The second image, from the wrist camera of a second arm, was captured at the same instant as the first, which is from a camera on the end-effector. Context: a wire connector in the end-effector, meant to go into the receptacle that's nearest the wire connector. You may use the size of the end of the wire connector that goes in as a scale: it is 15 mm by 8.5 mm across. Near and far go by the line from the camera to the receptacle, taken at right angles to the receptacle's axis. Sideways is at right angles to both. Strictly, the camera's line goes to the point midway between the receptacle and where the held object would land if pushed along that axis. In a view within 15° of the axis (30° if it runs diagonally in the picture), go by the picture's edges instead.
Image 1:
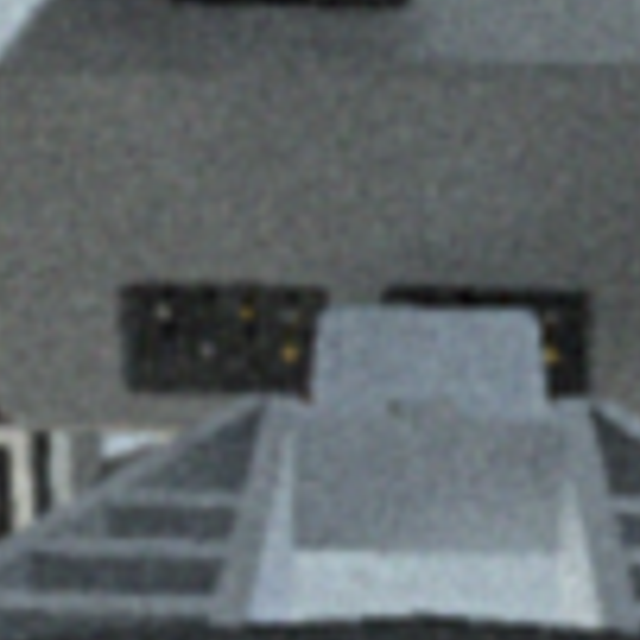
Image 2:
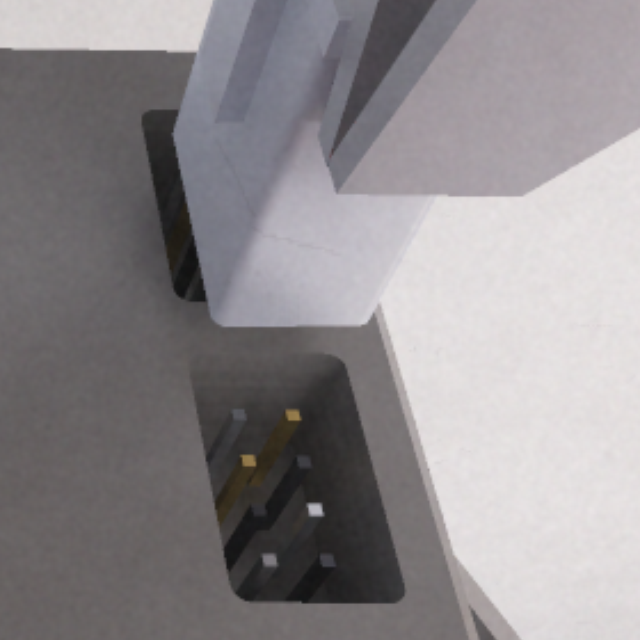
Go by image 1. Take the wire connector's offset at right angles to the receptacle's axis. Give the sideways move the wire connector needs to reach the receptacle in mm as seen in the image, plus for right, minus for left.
+4 mm
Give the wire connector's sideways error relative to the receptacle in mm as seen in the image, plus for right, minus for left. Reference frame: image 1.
-4 mm
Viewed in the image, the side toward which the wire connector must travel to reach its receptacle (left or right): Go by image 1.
Right
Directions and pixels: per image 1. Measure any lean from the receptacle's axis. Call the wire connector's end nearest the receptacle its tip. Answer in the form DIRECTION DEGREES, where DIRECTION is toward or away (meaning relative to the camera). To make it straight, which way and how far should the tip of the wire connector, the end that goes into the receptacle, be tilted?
toward 2.4
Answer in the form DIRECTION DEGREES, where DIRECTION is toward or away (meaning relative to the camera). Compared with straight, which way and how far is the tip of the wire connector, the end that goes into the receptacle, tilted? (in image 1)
away 2.4
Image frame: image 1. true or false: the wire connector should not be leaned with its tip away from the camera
true
